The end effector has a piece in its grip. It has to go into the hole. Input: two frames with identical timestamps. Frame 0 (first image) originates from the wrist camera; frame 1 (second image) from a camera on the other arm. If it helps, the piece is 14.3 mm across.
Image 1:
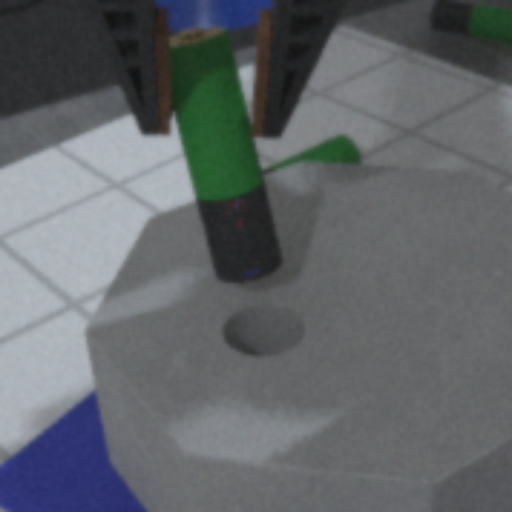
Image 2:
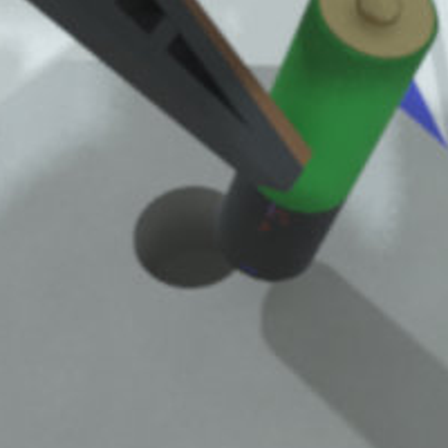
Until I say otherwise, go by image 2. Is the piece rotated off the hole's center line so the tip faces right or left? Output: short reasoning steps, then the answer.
Tip at (265,236)
50 mm back along its center line: (377,8)
If it were straight, that would be at (251,3)
The difference has a component of 125.0 px right
At about 9.32 px/mm, that's 125.0 / 9.32 = 13.4 mm
Its top leans asin(13.4 / 50) = 16° that way, so its tip points left
Answer: Left
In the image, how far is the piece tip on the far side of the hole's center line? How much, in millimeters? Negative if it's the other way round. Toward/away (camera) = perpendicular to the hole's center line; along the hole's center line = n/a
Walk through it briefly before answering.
Image 2: tip at (265,236), hole at (191,236)
Image 1: tip at (249,269), hole at (263,329)
Let g be the gap along the axis, d the offset away from image 2's camera, and s the offset to the right in image 2
s ≈ 10.0 mm
In image 2 it looks -1.4 mm out along the axis: 0.5 g + 0.86 d - 0.04 s = -1.4
In image 1 it looks 12.8 mm out along the axis: 0.78 g - 0.39 d + 0.49 s = 12.8
Solving: g = 7.4 mm, d = -5.5 mm
Answer: -5.5
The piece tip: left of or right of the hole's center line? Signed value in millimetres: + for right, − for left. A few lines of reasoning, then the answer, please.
Tip at (265,236), hole at (191,236)
Gap along the axis ≈ 7.4 mm
Pushed straight in, it lands at (267,262)
Its miss has a component of 72.3 px right
Scale that way ≈ 7.2 px/mm
Offset = 72.3 / 7.2 = 10.0 mm
Answer: 10.0
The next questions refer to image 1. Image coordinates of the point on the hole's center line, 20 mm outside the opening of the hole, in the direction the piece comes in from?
(257,249)
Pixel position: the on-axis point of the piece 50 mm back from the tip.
(192,36)
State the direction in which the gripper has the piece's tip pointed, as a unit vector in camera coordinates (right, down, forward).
[0.23, 0.95, 0.22]
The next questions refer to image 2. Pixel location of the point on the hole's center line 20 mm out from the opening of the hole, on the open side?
(181,159)
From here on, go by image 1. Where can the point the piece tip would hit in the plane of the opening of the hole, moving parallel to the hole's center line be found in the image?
(251,297)
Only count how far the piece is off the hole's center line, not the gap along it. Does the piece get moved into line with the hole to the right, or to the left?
right
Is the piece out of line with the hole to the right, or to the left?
left
